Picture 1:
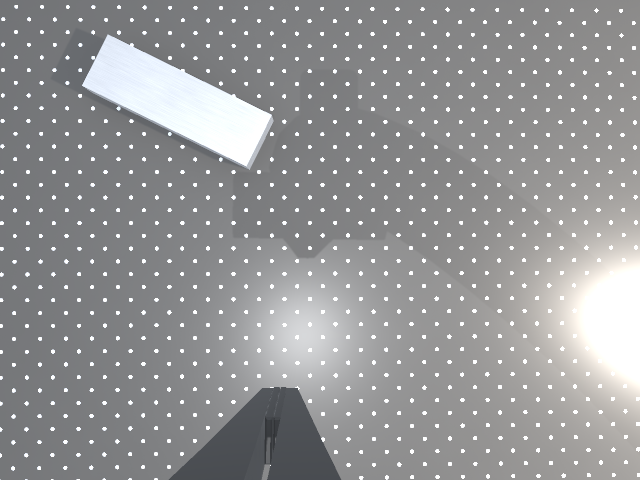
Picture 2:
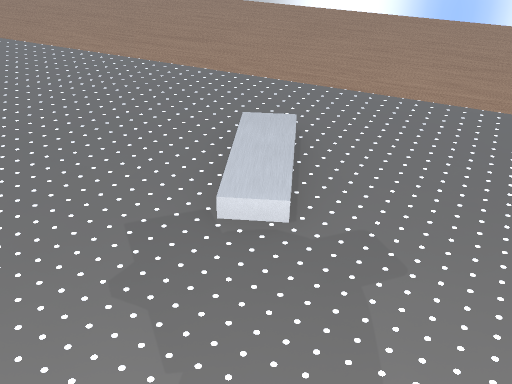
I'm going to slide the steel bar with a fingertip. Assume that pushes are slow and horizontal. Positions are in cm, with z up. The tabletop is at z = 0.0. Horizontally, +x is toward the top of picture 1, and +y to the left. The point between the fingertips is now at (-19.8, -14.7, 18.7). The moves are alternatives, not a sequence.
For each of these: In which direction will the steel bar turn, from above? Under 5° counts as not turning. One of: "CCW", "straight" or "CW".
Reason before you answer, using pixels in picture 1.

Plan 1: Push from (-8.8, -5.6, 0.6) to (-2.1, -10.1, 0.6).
Center of mass: (180, 103)
Path: (179, 168) to (239, 80)
Looking along the push, its line passes 2.7 cm right of the center of mass.
Pushing on the right turns it counterclockwise.
Answer: CCW

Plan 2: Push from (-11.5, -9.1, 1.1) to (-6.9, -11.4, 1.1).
Center of mass: (180, 103)
Path: (224, 203) to (255, 141)
Looking along the push, its line passes 6.4 cm right of the center of mass.
Pushing on the right turns it counterclockwise.
Answer: CCW

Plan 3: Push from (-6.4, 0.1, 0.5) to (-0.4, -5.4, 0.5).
Center of mass: (180, 103)
Path: (104, 137) to (177, 59)
Looking along the push, its line passes 2.6 cm left of the center of mass.
Pushing on the left turns it clockwise.
Answer: CW
